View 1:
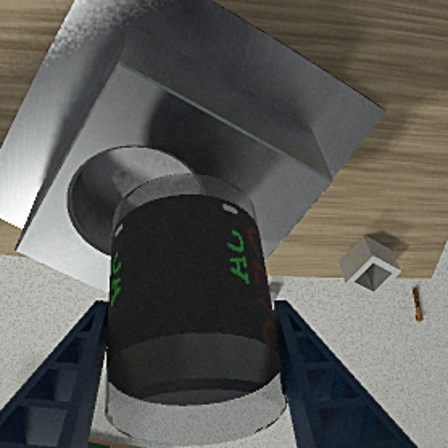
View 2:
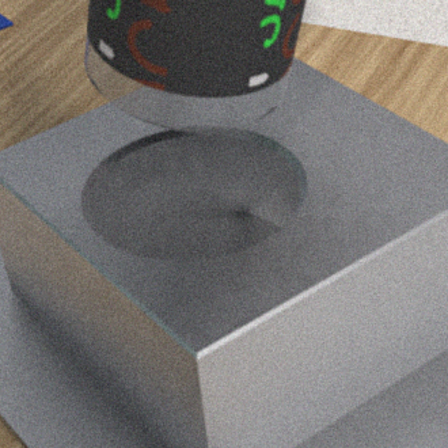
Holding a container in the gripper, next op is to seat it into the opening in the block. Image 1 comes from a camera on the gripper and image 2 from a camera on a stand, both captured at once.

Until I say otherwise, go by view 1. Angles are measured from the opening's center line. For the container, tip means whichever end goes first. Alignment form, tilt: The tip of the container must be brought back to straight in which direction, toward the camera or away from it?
The tip must be brought back 13° away from the camera.

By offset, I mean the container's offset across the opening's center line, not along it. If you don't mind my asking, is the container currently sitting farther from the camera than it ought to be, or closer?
closer

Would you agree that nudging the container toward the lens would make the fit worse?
Yes

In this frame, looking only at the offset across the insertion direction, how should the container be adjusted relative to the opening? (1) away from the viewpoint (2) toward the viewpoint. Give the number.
1

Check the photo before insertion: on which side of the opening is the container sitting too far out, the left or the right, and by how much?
The right, 16.8 mm

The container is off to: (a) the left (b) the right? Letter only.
b

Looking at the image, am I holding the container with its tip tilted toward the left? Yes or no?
Yes

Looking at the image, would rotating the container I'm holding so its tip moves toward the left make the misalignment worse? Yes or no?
Yes

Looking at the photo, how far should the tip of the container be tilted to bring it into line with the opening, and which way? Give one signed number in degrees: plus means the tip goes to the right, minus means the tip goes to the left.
4°
